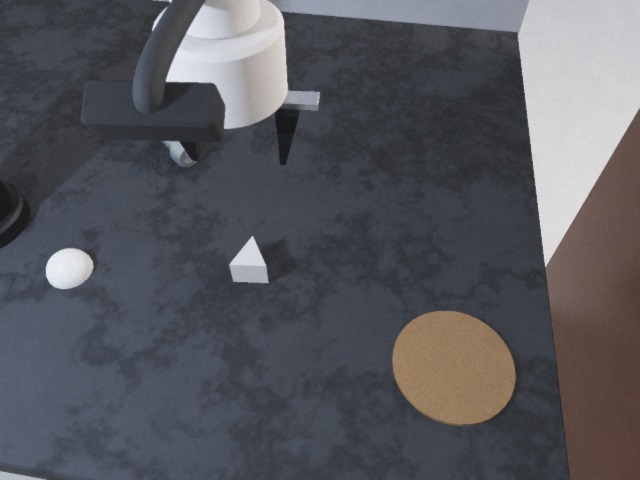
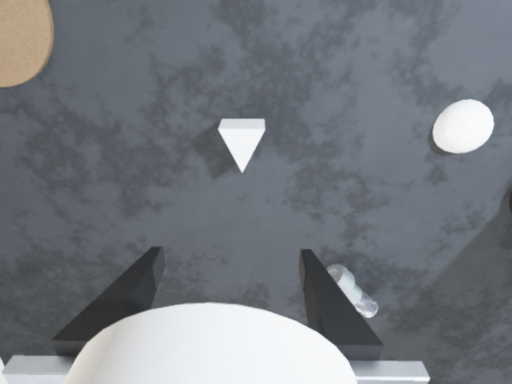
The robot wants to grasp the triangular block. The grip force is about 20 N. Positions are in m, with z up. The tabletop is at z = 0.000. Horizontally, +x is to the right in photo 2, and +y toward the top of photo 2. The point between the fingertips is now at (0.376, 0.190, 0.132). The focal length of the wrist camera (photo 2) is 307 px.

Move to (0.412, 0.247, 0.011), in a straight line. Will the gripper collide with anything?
No

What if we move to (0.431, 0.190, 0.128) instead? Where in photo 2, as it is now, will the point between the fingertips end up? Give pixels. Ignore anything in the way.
(343, 252)

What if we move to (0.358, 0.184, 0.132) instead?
(195, 267)
